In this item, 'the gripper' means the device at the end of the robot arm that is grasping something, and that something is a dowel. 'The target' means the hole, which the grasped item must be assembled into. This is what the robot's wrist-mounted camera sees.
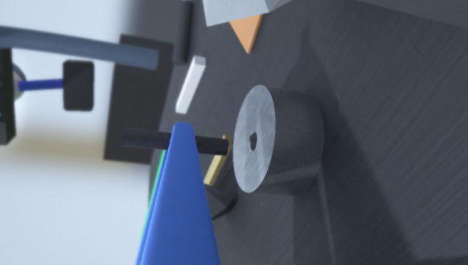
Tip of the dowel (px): (226, 147)
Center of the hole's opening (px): (252, 141)
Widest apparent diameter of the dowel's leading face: 17 px
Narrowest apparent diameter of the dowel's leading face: 4 px
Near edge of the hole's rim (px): (256, 141)
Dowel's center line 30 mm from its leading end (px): (138, 138)
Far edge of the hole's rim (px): (249, 141)
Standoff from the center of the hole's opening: 8.8 mm
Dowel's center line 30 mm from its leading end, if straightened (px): (139, 136)
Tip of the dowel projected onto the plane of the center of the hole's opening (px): (250, 150)

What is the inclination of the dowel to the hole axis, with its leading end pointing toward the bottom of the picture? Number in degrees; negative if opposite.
-1

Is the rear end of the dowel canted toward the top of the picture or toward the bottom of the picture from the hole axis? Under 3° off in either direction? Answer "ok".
ok

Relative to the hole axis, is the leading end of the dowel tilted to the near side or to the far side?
Near side

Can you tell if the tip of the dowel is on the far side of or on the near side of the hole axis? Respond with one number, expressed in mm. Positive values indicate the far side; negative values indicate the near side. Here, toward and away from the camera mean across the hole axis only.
1.5
